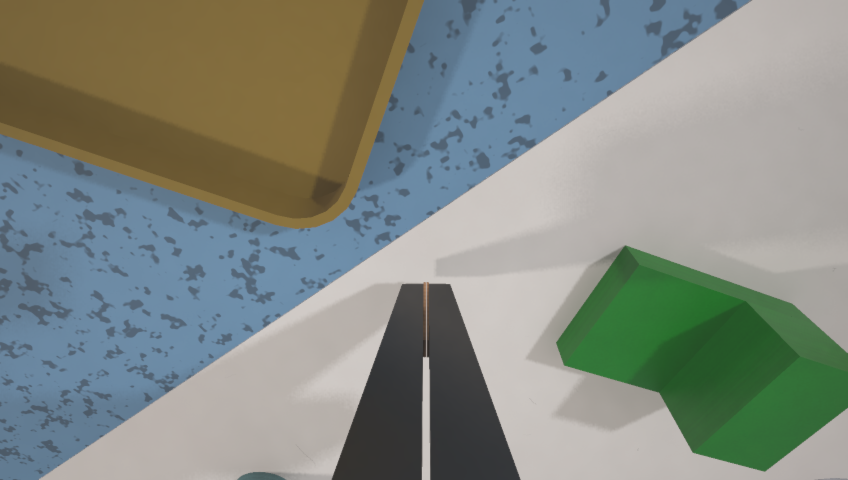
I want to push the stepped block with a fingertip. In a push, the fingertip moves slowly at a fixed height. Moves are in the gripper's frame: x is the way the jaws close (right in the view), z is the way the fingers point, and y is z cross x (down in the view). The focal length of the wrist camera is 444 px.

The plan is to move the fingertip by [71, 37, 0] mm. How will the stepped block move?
It slides, and turns counterclockwise by about 15° (seen from above).

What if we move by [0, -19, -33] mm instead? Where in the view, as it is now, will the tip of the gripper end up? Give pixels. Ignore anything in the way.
[426, 307]

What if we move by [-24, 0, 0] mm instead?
[359, 290]
